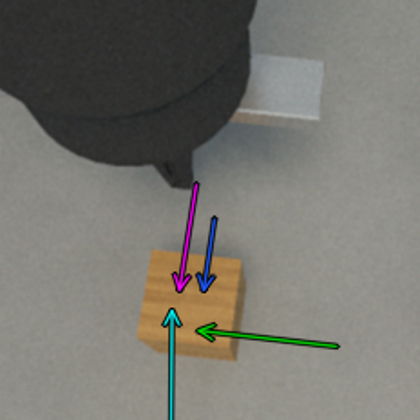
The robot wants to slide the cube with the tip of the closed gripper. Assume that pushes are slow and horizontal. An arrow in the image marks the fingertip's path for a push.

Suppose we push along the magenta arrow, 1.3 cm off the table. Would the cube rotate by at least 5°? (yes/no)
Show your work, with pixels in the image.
The push goes from (196, 184) to (179, 289).
In the image, it goes mostly down.
The center of mass is at (196, 309).
The push's line passes left of the center of mass.
Pushing down, left of the center of mass, turns it counterclockwise.
Answer: yes
